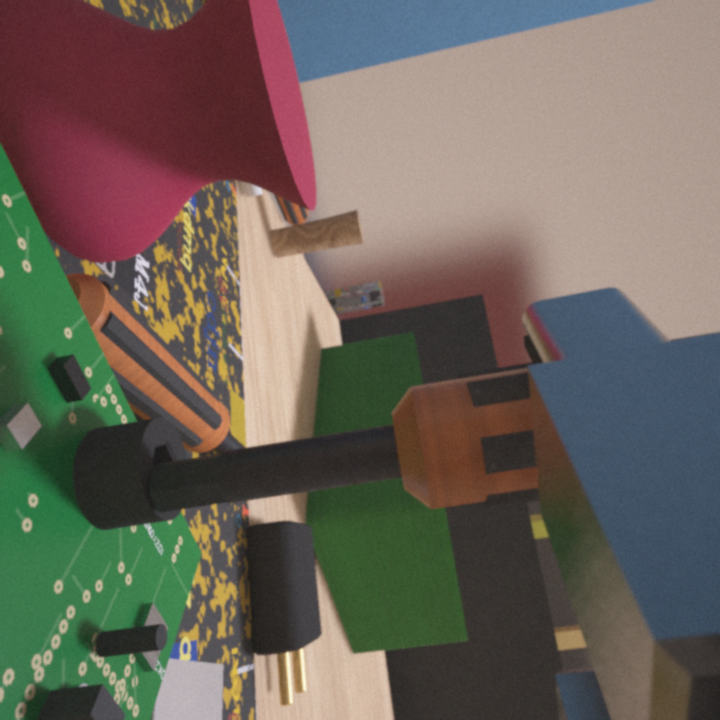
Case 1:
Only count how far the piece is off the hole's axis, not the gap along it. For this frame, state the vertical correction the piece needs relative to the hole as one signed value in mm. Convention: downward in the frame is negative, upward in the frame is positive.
+2.5 mm
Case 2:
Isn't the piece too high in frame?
No
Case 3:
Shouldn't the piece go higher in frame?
Yes
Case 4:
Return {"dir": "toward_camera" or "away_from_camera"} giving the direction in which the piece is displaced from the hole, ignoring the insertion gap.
{"dir": "toward_camera"}
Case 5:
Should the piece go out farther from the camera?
Yes
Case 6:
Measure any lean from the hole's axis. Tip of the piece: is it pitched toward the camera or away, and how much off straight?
Toward, 2°
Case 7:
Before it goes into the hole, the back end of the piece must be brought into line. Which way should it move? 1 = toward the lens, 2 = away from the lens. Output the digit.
1
